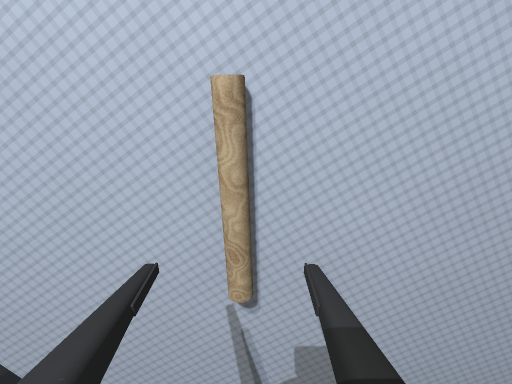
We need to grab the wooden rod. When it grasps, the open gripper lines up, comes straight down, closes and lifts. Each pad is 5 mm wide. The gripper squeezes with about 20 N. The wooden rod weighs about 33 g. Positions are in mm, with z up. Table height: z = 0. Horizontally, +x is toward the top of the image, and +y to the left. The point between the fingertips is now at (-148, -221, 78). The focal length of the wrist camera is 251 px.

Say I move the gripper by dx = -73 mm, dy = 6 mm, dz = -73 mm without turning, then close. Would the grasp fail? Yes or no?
No
